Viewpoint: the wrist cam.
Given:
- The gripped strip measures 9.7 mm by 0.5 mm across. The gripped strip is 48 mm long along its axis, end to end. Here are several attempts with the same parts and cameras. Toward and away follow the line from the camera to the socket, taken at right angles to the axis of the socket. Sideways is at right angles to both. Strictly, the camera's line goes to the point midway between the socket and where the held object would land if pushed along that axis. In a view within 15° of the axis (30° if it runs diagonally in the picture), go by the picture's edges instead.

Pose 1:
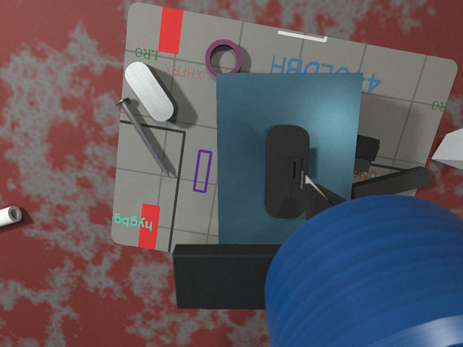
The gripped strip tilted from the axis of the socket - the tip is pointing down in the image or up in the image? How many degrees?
0 deg

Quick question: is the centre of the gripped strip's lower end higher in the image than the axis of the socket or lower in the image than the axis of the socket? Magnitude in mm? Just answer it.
0.0 mm

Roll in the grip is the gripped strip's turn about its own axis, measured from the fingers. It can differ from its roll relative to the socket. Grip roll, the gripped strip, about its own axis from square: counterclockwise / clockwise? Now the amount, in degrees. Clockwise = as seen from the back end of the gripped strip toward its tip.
0 deg

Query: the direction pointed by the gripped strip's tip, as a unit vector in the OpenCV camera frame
[0.02, -0.25, 0.97]

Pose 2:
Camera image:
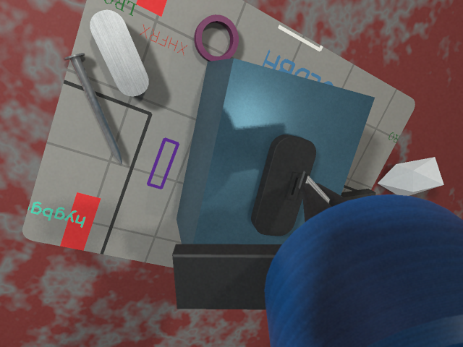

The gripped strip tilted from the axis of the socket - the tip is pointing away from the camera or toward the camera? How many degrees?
away, 16 deg

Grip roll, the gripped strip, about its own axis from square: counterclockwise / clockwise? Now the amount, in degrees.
clockwise, 14 deg

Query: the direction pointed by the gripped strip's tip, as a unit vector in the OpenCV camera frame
[0.02, -0.25, 0.97]

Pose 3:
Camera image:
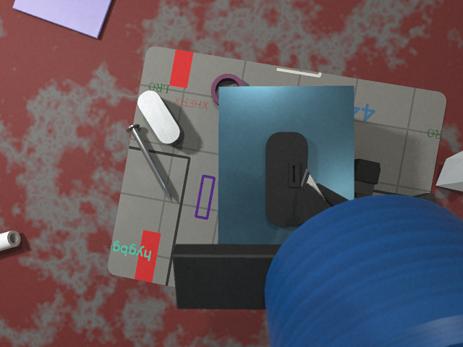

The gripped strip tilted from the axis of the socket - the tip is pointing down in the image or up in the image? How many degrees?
up, 19 deg

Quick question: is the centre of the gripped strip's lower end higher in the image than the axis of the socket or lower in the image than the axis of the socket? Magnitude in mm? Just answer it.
lower, 1.7 mm

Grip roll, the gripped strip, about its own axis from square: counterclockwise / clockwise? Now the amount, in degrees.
clockwise, 14 deg

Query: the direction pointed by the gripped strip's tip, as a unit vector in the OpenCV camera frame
[0.06, -0.31, 0.95]

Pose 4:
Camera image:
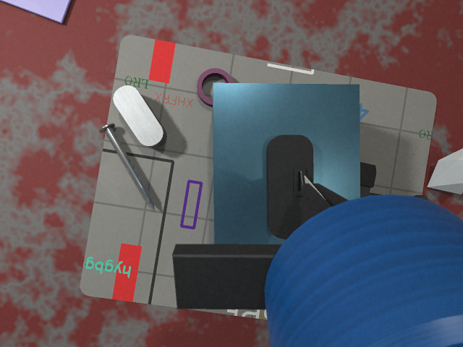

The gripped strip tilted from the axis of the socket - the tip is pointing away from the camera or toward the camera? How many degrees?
away, 3 deg

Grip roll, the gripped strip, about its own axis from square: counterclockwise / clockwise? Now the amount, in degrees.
counterclockwise, 11 deg

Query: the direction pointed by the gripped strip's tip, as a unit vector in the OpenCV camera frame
[0.02, -0.25, 0.97]

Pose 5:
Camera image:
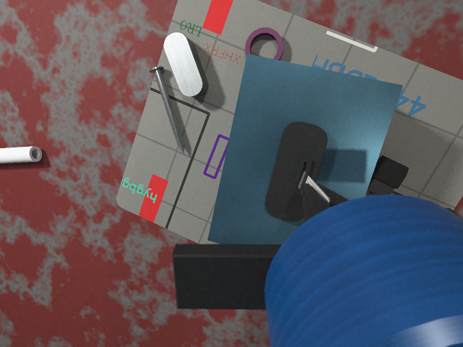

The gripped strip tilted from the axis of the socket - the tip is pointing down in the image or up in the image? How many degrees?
up, 2 deg

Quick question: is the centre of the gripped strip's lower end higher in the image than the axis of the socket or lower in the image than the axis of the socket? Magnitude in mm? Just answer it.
lower, 2.4 mm

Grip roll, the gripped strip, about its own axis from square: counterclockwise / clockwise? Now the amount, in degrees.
clockwise, 18 deg

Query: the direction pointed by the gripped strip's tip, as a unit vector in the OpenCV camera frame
[0.02, -0.25, 0.97]

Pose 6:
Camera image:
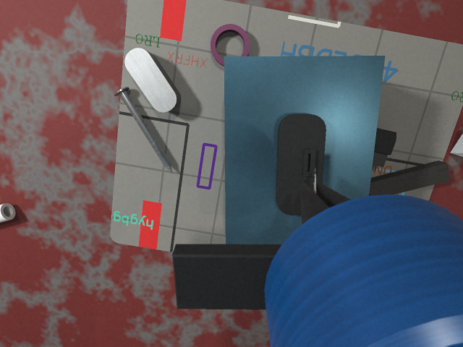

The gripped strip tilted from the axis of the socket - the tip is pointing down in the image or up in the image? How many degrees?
up, 6 deg

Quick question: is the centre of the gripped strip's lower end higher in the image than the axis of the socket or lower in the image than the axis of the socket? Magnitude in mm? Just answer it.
lower, 5.8 mm

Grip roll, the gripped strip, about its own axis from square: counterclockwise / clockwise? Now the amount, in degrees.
counterclockwise, 1 deg

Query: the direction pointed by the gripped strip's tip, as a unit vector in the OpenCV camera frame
[0.25, -0.33, 0.91]

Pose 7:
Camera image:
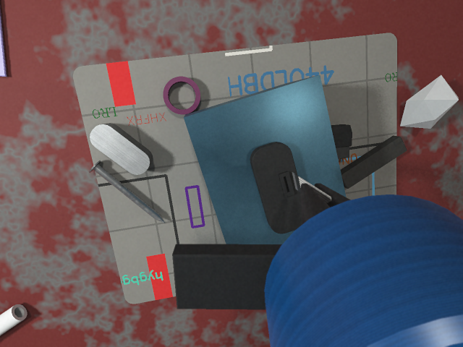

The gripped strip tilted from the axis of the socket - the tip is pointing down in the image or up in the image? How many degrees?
0 deg

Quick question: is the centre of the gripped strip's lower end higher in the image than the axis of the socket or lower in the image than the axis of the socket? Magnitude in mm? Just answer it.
higher, 8.1 mm

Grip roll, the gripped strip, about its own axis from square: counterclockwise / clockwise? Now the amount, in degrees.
counterclockwise, 14 deg

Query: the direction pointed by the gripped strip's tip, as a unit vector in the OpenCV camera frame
[-0.12, -0.21, 0.97]

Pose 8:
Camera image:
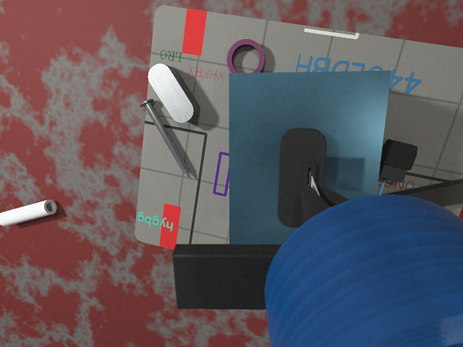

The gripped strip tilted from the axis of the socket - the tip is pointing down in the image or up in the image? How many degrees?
0 deg

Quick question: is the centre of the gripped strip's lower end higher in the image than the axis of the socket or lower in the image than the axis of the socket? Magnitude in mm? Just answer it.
0.0 mm

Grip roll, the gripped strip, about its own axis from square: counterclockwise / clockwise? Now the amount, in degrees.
0 deg

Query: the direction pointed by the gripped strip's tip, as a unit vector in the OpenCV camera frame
[0.17, -0.23, 0.96]
